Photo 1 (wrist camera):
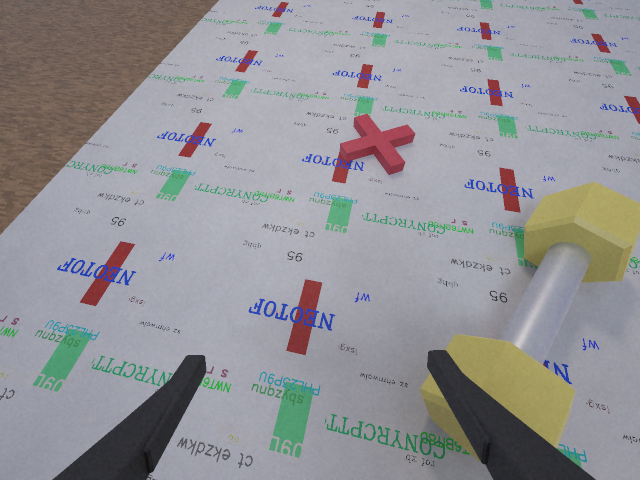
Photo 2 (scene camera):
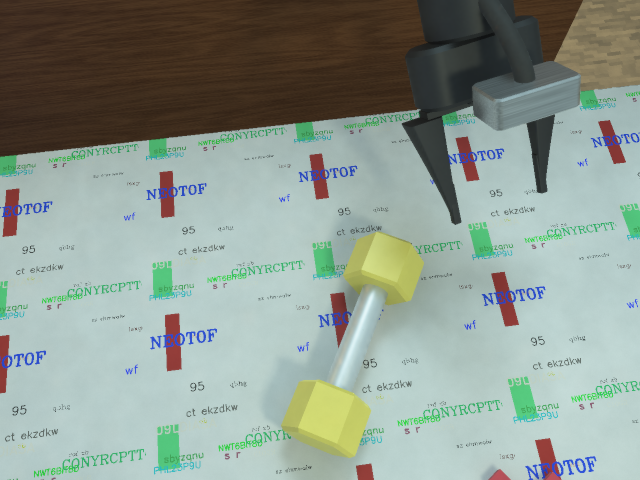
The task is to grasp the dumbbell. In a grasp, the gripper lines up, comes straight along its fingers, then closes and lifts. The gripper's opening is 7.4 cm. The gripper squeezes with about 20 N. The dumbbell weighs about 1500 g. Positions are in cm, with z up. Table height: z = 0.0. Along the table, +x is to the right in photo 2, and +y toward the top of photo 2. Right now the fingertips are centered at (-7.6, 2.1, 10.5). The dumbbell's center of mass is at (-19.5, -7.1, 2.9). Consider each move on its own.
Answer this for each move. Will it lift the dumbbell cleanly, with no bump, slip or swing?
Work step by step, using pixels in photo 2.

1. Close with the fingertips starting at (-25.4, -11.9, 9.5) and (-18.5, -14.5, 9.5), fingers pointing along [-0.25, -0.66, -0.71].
Open fingertips: (284, 376) and (376, 411)
Their height above the table: 9.5 cm
Way in: clear.
Between the pads: nothing. They close 7.5 cm to the side of it.
Answer: No

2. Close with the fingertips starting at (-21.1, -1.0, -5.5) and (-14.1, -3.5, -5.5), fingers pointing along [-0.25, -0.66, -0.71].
Open fingertips: (335, 305) and (403, 329)
Their height above the table: -5.5 cm
Way in: a finger hits the table at (429, 257).
Answer: No
